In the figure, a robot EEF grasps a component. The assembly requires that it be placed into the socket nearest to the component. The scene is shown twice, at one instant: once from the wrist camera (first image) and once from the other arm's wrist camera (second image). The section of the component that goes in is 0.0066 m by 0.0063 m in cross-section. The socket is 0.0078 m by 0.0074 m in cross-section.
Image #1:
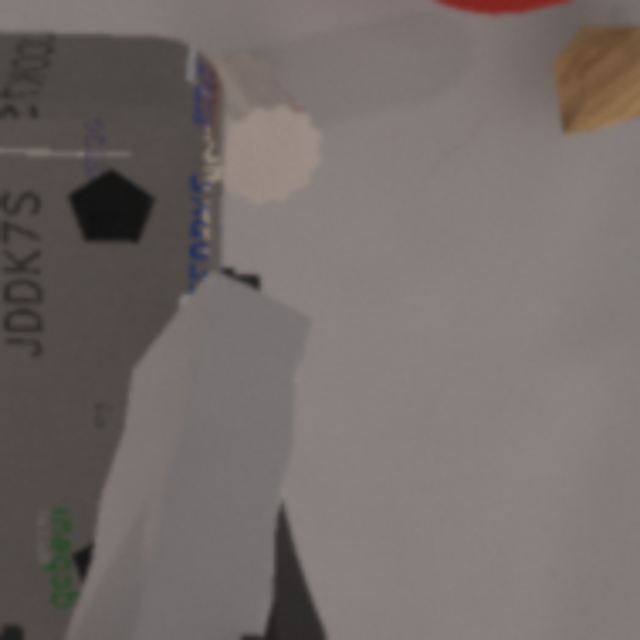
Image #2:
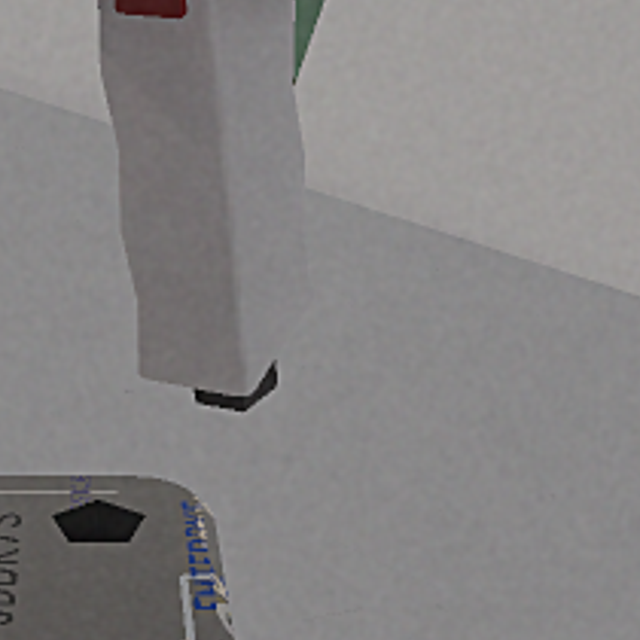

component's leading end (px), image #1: (229, 302)
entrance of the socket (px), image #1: (111, 209)
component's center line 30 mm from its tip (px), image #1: (167, 612)
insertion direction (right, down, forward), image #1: [0.05, -0.39, 0.92]
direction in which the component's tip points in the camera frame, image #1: [0.17, -0.58, 0.80]
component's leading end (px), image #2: (233, 388)
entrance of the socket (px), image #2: (98, 522)
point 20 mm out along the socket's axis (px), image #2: (99, 290)
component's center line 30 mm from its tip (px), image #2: (200, 41)
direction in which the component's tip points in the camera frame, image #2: [0.12, 0.88, 0.46]
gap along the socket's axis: 12.4 mm
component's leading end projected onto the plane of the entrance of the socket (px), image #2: (229, 530)
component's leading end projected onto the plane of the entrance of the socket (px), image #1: (231, 227)

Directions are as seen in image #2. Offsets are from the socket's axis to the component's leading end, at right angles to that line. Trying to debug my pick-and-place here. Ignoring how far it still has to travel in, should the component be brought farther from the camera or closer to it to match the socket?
Farther

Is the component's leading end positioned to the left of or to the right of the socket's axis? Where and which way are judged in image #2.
right

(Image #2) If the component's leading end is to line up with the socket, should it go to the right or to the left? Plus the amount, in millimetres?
left, 10.6 mm

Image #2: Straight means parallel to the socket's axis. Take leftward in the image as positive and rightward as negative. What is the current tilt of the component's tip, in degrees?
-6°

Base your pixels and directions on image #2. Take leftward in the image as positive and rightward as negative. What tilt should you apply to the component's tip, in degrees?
6°

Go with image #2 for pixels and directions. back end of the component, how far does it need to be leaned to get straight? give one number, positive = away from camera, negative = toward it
+13°

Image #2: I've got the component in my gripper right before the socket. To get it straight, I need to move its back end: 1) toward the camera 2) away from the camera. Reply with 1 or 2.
2

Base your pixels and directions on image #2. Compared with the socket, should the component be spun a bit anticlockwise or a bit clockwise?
anticlockwise

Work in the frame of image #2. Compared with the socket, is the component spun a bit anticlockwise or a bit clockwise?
clockwise

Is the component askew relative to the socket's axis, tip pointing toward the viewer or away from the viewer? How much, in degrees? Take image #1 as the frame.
toward, 13°

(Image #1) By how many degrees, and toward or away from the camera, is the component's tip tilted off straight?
13 degrees, toward the camera.
